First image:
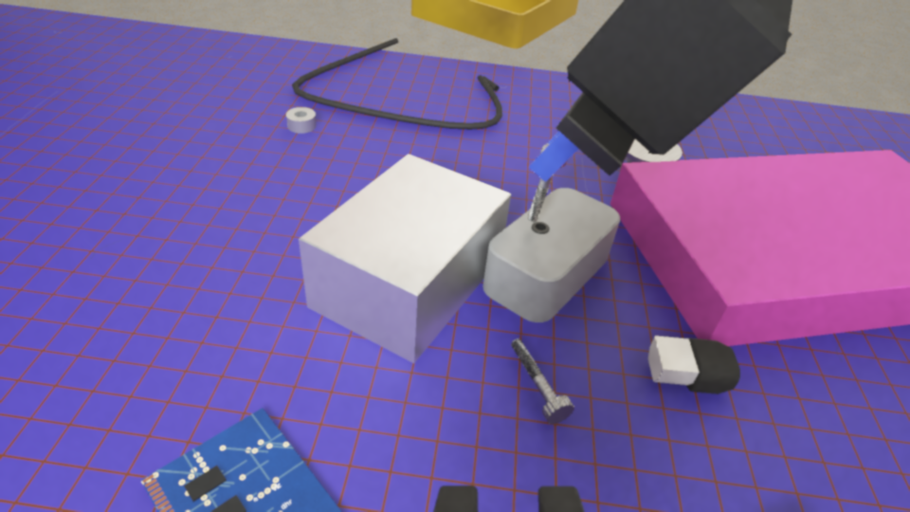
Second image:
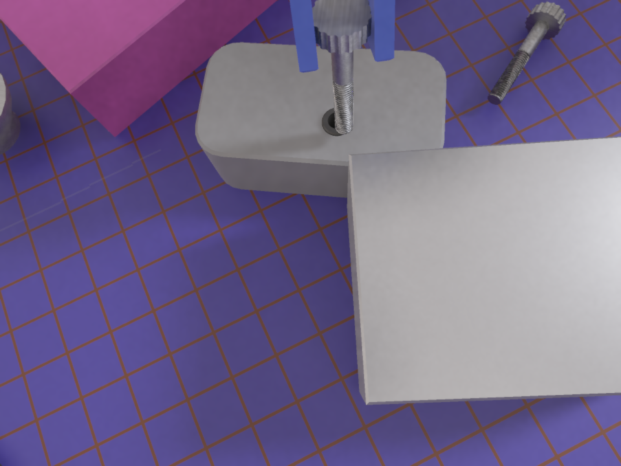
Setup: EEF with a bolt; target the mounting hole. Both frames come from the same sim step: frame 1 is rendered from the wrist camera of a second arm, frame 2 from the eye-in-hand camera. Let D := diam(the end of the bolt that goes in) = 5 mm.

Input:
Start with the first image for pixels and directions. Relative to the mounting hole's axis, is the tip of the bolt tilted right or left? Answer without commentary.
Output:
left

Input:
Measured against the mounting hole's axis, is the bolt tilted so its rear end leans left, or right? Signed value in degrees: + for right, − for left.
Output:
6

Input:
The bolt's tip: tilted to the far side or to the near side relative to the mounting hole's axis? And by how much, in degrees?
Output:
far side, 1°

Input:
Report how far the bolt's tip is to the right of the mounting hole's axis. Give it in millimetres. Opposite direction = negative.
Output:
-4.7

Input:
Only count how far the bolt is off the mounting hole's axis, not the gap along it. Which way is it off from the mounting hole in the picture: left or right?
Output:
Left
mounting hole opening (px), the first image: [540, 226]
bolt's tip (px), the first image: [532, 219]
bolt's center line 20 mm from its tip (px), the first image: [543, 185]
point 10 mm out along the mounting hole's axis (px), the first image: [544, 210]
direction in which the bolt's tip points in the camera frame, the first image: [-0.17, 0.71, 0.68]
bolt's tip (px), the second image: [344, 127]
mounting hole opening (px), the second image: [337, 120]
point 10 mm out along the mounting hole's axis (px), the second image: [336, 101]
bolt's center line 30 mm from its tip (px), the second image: [341, 45]
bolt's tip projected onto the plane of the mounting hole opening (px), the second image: [344, 133]
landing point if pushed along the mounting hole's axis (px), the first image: [530, 225]
